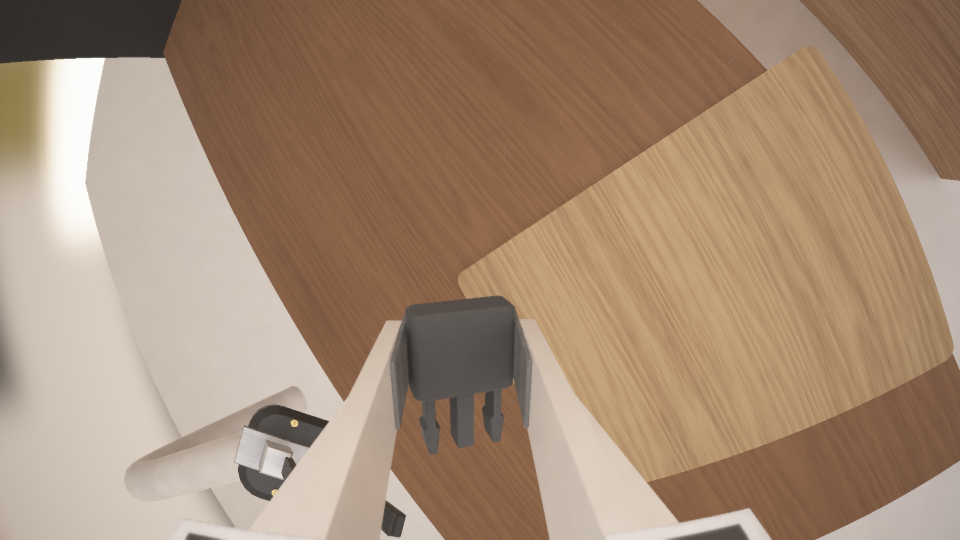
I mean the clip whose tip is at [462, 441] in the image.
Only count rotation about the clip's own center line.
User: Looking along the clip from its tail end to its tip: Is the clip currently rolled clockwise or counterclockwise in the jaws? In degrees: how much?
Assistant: counterclockwise, 17°

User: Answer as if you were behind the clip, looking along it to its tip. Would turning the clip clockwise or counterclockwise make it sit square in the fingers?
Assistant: clockwise

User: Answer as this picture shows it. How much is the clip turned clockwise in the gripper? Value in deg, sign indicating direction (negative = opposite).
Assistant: -17
